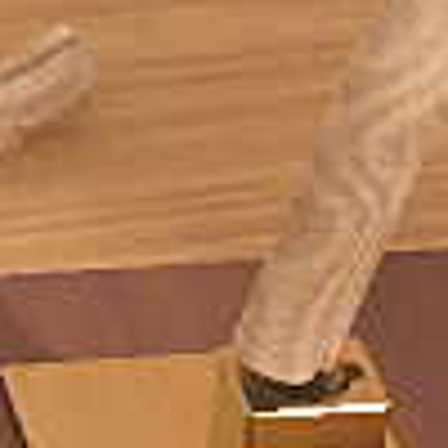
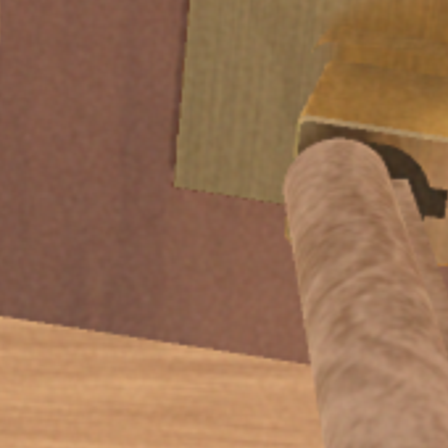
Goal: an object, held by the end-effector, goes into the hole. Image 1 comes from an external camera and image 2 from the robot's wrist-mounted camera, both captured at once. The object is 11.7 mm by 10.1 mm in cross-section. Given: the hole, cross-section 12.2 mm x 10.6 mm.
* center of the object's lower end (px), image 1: (273, 356)
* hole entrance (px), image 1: (305, 374)
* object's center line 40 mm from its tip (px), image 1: (401, 60)
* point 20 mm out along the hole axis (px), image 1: (325, 228)
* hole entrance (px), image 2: (376, 193)
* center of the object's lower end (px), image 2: (336, 187)
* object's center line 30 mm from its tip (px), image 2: (377, 355)
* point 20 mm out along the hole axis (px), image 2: (345, 290)
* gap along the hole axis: 2.2 mm
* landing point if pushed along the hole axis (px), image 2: (340, 178)
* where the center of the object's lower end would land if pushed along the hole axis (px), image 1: (271, 371)
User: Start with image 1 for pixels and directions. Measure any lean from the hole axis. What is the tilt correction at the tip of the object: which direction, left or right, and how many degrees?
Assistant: Right, 14°
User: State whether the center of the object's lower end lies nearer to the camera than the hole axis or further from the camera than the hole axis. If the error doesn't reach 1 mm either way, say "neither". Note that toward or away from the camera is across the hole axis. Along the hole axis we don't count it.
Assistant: neither
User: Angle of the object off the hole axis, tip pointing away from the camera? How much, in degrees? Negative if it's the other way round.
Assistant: -5
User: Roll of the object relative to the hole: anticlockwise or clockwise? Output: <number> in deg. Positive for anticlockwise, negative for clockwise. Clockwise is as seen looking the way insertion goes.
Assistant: -1
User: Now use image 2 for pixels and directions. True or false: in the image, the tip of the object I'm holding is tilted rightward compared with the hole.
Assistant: False
